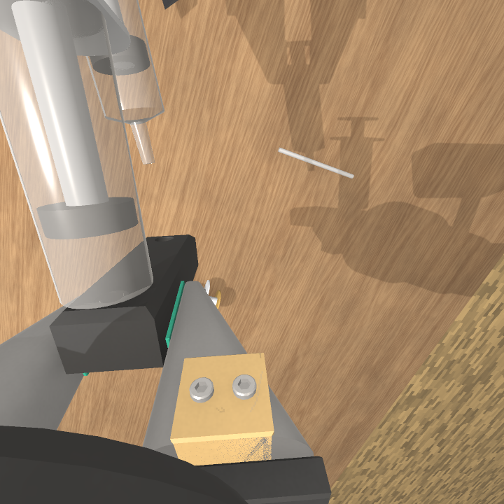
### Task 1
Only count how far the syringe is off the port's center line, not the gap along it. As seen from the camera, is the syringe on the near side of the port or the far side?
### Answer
near
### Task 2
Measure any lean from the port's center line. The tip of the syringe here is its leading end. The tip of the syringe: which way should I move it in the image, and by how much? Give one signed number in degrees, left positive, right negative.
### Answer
6.3°
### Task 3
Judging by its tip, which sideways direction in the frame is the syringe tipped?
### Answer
Right
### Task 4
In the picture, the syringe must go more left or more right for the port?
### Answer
More right
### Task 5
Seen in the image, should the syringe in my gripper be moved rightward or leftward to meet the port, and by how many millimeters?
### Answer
Rightward, 1.2 mm
